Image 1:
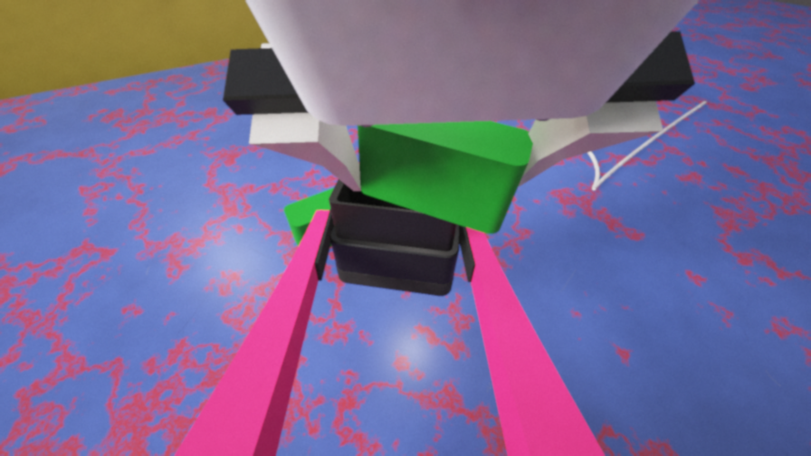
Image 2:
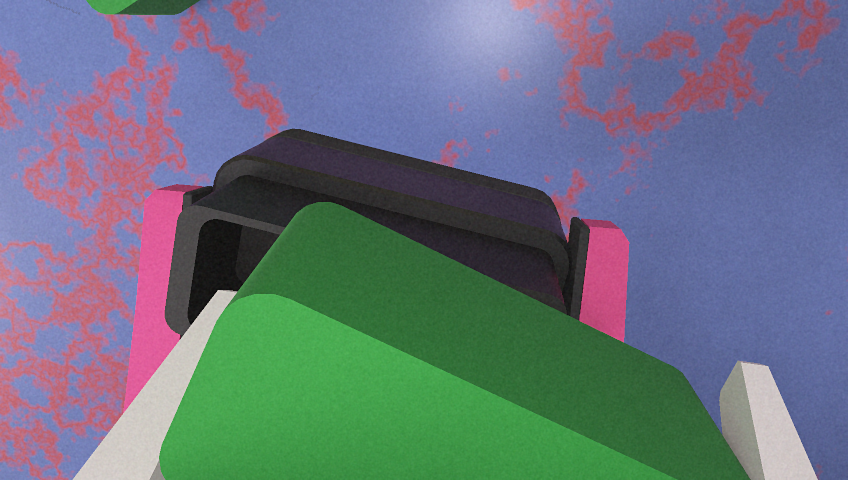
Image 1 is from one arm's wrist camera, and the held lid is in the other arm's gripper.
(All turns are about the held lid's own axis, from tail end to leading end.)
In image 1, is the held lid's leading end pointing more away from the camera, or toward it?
Away

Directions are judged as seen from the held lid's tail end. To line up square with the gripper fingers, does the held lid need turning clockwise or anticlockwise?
Anticlockwise

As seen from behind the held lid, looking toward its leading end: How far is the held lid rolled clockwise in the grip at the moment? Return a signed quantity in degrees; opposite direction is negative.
22

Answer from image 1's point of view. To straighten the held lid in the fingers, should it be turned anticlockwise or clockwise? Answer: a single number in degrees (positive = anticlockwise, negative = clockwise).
22
